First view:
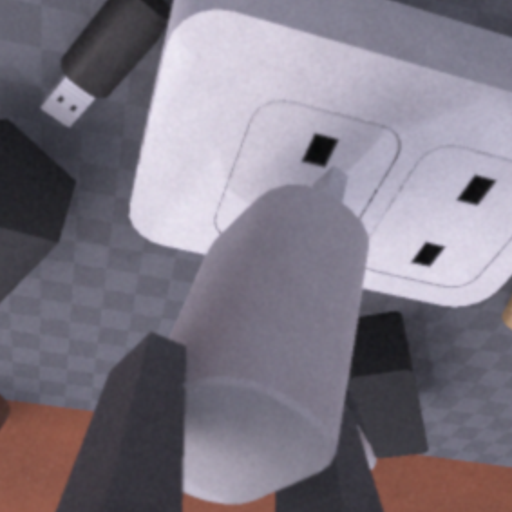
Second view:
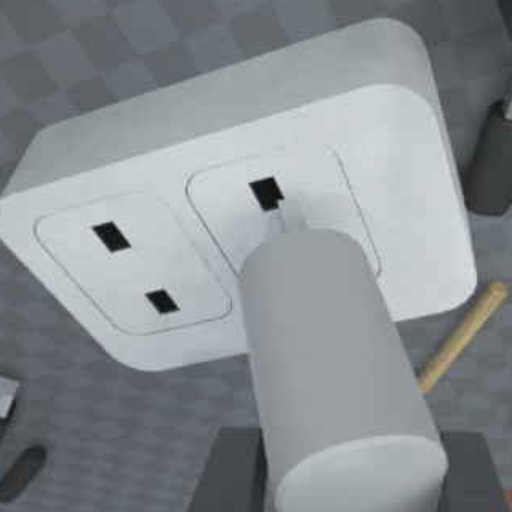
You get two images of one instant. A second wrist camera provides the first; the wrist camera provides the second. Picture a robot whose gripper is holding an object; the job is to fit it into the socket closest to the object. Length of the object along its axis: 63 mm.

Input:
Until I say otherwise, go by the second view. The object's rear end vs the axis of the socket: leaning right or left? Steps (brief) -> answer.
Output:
Tip at (291, 254)
50 mm back along its center line: (343, 444)
If it were straight, that would be at (271, 462)
The difference has a component of 69.7 px right
At about 6.17 px/mm, that's 69.7 / 6.17 = 11.3 mm
Its rear end leans asin(11.3 / 50) = 13° that way, so its tip points left
Answer: right
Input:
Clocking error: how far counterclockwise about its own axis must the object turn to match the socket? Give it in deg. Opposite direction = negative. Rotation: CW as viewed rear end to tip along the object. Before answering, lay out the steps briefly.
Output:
Across its tip, its midline runs from (282, 255) to (301, 252)
Matched to the socket, that would run from (283, 257) to (300, 250)
So it's rolled about 19° clockwise
Answer: 19
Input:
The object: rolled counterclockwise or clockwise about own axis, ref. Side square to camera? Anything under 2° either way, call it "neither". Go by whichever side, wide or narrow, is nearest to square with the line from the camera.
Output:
clockwise
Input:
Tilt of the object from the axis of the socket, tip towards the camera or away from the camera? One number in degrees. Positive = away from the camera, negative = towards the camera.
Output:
6
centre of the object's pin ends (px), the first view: (298, 207)
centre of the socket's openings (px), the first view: (301, 188)
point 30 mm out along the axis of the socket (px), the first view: (309, 287)
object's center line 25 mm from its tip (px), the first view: (274, 283)
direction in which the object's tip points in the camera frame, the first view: [0.26, -0.66, 0.70]
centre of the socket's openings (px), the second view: (288, 233)
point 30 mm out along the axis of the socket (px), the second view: (277, 337)
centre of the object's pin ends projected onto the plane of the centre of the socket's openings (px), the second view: (293, 232)
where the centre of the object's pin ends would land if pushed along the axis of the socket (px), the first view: (296, 186)
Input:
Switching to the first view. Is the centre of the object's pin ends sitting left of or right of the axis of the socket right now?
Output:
left
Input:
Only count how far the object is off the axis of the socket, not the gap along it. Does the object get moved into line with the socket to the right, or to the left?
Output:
right
